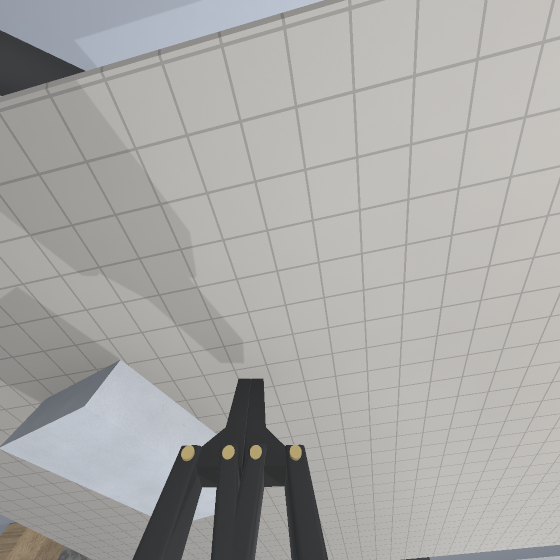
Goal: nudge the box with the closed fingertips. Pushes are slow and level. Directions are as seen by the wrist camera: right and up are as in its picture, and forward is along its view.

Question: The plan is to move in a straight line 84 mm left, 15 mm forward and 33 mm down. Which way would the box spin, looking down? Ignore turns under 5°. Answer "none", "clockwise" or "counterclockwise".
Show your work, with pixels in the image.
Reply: The push goes from (251, 389) to (115, 431).
In the image, it goes mostly left.
The center of mass is at (150, 455). Projected to the push's height, it's at (153, 449).
The push's line passes above the center of mass.
Pushing left, above the center of mass, turns it counterclockwise.
Answer: counterclockwise

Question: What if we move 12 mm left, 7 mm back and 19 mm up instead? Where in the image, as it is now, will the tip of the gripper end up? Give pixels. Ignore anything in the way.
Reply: (226, 357)

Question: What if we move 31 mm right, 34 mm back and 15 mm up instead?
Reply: (321, 394)
